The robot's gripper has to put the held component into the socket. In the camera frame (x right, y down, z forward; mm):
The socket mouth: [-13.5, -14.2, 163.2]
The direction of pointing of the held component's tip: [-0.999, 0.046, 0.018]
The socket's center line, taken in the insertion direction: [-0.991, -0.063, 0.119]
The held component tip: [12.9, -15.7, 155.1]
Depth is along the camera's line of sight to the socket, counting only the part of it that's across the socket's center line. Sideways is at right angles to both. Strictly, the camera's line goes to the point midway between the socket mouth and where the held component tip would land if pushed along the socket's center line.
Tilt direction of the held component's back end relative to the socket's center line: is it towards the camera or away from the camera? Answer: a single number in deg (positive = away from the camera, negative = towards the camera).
6

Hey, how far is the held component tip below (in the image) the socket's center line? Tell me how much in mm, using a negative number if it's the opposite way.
-3.6

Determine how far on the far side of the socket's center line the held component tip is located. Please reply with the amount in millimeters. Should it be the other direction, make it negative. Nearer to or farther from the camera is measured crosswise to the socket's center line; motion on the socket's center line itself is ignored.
-4.6

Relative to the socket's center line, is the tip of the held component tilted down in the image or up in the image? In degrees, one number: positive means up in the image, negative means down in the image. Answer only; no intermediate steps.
-6
